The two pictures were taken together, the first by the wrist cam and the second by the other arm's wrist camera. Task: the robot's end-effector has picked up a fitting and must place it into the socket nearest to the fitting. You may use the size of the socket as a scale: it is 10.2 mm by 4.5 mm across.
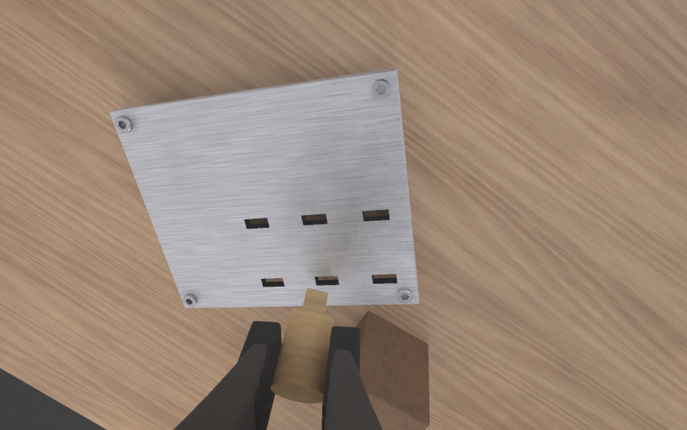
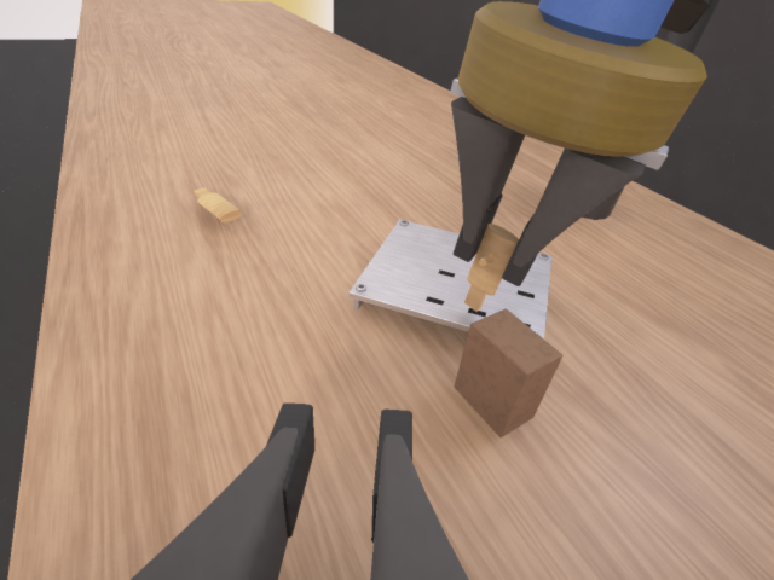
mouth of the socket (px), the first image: x=326, y=280
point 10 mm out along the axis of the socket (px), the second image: x=480, y=298
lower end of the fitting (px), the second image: x=471, y=306
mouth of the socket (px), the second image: x=477, y=312

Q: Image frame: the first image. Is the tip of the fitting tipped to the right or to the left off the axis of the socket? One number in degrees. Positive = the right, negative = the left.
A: -7

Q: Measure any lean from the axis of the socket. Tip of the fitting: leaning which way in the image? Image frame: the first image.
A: Left
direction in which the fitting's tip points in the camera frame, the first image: [0.06, -0.44, 0.89]
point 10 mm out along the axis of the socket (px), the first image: x=321, y=295

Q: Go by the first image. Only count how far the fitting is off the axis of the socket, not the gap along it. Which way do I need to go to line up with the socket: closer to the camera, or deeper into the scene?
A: Closer to the camera.

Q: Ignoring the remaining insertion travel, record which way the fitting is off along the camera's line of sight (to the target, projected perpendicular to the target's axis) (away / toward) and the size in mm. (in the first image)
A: Away, 3.7 mm
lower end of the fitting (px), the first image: x=316, y=293
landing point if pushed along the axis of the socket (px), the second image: x=470, y=313

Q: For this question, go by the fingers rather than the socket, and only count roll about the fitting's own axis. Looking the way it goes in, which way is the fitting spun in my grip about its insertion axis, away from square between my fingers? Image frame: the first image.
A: Clockwise
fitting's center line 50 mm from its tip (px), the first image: x=298, y=393
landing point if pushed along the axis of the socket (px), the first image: x=319, y=285
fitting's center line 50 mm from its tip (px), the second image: x=503, y=232
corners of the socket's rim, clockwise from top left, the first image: x=314, y=276, x=337, y=276, x=339, y=284, x=316, y=285
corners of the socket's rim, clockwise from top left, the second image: x=469, y=307, x=486, y=312, x=485, y=317, x=467, y=312

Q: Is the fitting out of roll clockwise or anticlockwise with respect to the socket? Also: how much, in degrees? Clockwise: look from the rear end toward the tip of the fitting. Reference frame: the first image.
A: clockwise, 23°

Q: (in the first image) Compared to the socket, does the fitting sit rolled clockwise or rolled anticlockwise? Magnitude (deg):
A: clockwise, 23°

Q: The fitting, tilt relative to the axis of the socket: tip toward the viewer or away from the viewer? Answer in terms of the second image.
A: away

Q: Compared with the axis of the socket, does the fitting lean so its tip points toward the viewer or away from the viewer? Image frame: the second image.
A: away
